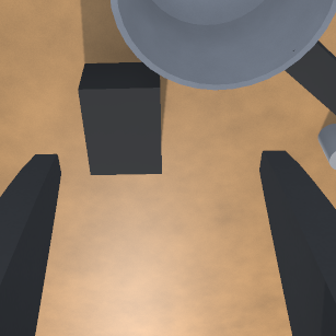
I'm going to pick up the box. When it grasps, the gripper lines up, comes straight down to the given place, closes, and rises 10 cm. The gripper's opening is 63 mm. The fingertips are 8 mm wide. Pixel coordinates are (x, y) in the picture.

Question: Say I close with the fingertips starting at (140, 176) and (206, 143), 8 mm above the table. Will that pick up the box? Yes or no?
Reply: No
